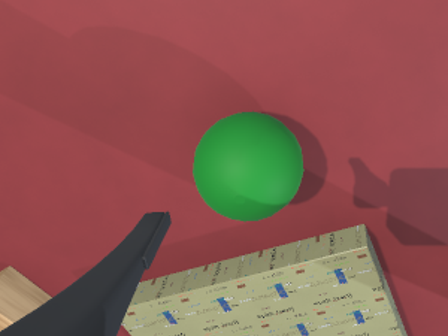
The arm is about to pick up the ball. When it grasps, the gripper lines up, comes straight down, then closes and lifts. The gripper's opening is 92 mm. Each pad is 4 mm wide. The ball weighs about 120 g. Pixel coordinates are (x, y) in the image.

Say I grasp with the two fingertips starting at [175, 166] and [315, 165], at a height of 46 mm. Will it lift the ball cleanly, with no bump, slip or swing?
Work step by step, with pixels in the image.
Way in: clear.
The fingers overlap it by 27 mm from their tips.
Width at the pads: 70 mm
Once gripped, the pads press on it about 10° from head-on.
Weight: about 120 g
Center of mass: [249, 165], 6 mm horizontally from the middle of where it's gripped
The pads can hold that.
Answer: Yes.
